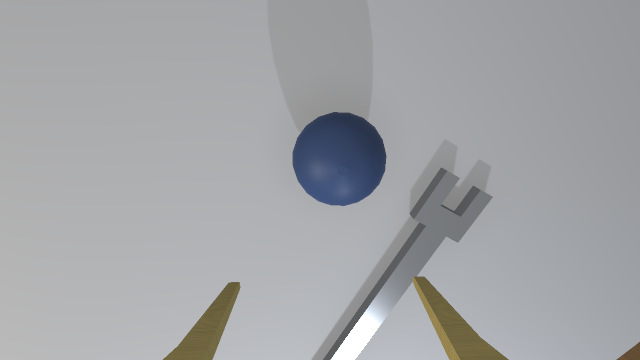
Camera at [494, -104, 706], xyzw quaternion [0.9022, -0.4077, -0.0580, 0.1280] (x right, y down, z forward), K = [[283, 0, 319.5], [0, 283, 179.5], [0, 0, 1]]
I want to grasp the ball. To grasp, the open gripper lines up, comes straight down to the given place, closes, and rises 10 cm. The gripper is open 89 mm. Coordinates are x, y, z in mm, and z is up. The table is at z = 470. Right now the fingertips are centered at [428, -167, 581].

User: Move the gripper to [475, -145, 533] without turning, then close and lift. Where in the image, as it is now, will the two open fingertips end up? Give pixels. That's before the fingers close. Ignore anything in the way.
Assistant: [277, 168] and [419, 163]

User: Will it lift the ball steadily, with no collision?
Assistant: No

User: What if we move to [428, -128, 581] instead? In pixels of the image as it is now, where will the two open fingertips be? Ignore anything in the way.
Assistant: [176, 239] and [357, 233]

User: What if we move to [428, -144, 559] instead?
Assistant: [218, 238] and [374, 233]
